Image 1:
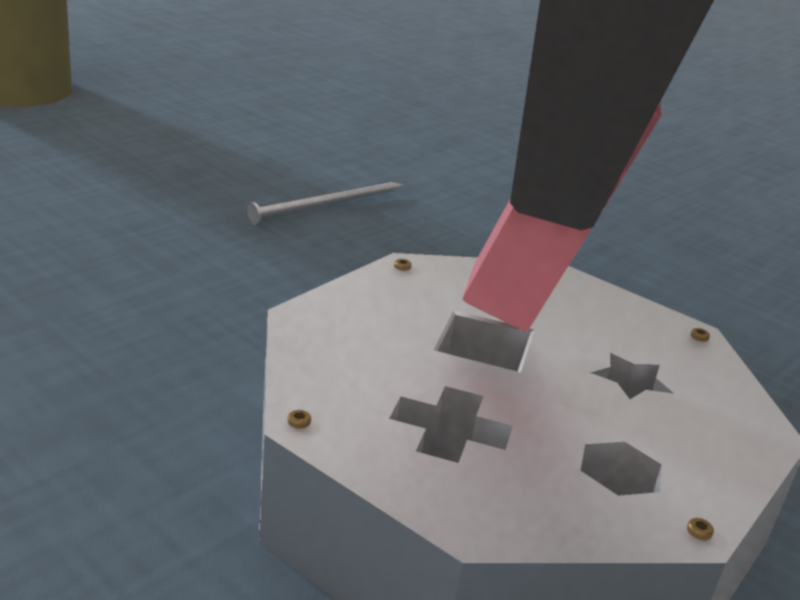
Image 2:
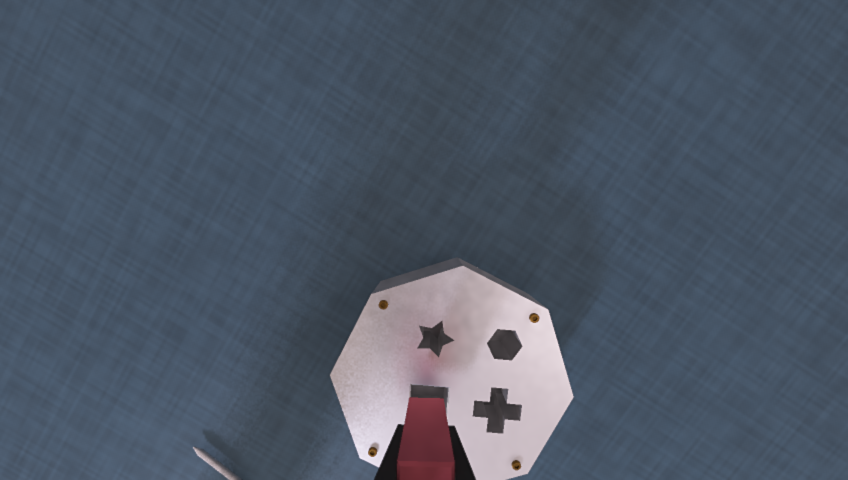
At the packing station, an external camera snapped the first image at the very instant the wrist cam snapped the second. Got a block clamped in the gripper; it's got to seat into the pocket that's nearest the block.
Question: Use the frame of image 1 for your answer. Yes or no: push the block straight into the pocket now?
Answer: No. Swing the block's rear end 17° to the left, pivoting on its tip. Roll it 4° clockwise, as seen from its rear end. Move the block 0.11 cm to the left and 0.10 cm toward the viewer. Then push it straight in.
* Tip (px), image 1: [497, 301]
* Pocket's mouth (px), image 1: [485, 339]
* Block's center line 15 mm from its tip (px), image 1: [527, 249]
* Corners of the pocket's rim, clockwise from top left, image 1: [455, 312], [531, 330], [518, 370], [436, 349]
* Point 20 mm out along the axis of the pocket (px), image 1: [499, 264]
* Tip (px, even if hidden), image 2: [426, 416]
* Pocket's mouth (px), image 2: [428, 404]
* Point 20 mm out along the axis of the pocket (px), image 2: [428, 434]
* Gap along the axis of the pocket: 1.00 cm
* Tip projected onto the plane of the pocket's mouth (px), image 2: [426, 402]
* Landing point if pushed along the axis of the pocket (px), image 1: [490, 338]
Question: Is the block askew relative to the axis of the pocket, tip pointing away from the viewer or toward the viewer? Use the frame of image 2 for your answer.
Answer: Away
